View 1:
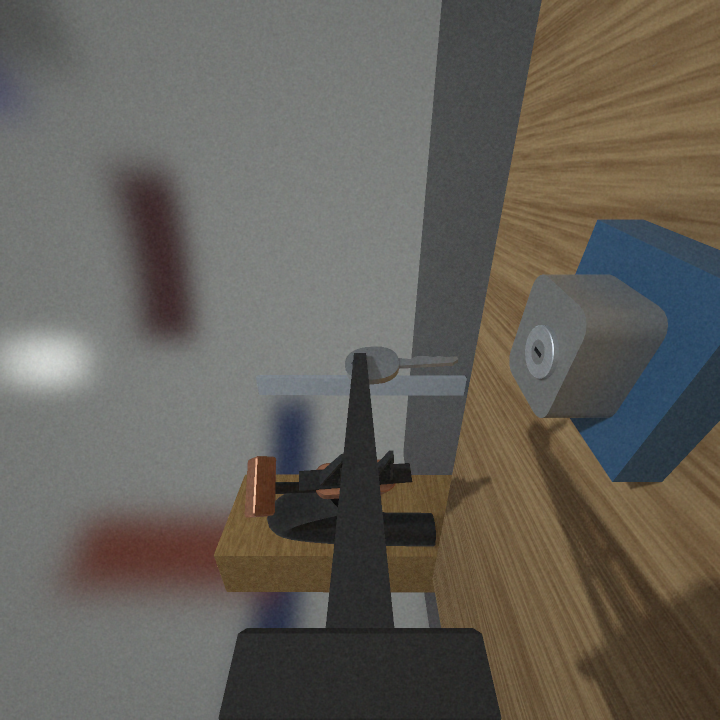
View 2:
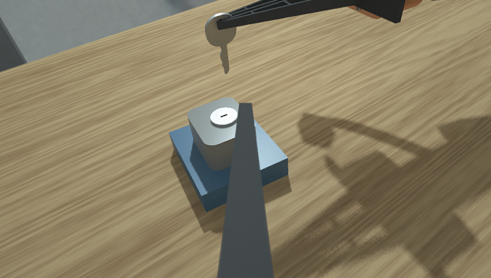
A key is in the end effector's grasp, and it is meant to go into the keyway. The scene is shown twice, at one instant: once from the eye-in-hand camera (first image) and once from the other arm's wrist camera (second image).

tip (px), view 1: (457, 359)
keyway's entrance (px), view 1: (537, 352)
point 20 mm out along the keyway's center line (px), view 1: (498, 352)
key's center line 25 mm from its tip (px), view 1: (405, 362)
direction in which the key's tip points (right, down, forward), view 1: [1.00, -0.06, -0.05]
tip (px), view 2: (225, 73)
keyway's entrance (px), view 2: (223, 115)
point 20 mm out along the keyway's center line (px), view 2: (221, 98)
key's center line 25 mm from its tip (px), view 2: (223, 48)
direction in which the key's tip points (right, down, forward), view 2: [0.05, 0.69, 0.72]
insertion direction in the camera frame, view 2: [0.09, 0.74, 0.67]
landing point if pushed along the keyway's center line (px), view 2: (231, 111)
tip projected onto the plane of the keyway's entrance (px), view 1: (546, 359)

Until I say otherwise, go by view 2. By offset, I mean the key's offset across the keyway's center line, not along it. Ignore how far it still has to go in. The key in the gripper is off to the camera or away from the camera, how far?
Away from the camera, 5 mm.

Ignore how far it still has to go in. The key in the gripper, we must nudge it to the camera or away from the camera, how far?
To the camera, 5 mm.

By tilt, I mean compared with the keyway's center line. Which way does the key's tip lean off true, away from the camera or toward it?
Away

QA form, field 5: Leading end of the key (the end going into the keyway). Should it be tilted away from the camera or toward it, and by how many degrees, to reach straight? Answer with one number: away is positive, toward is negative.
-4°

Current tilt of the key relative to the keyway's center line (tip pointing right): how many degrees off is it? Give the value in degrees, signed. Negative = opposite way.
-1

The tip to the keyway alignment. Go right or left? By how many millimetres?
8 mm left

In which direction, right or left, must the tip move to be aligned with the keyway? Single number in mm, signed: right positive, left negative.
-8
